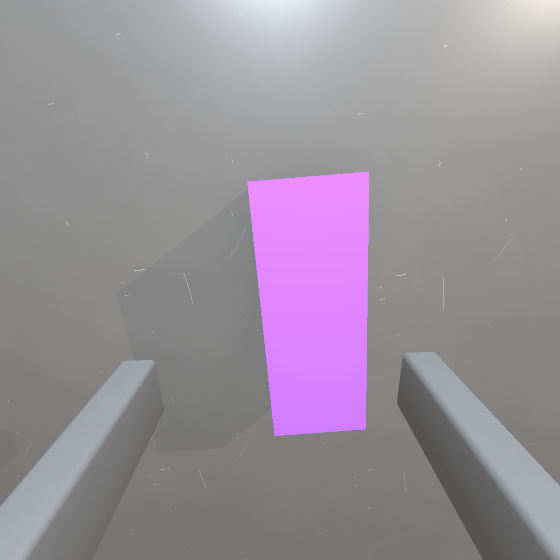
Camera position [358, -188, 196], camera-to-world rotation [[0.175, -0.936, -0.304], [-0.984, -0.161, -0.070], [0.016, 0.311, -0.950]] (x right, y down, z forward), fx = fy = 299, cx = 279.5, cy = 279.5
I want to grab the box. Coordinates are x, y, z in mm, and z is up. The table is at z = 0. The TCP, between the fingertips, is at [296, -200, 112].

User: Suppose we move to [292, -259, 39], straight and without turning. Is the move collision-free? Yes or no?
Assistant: No

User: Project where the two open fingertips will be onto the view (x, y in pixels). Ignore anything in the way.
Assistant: [308, 324] and [443, 320]
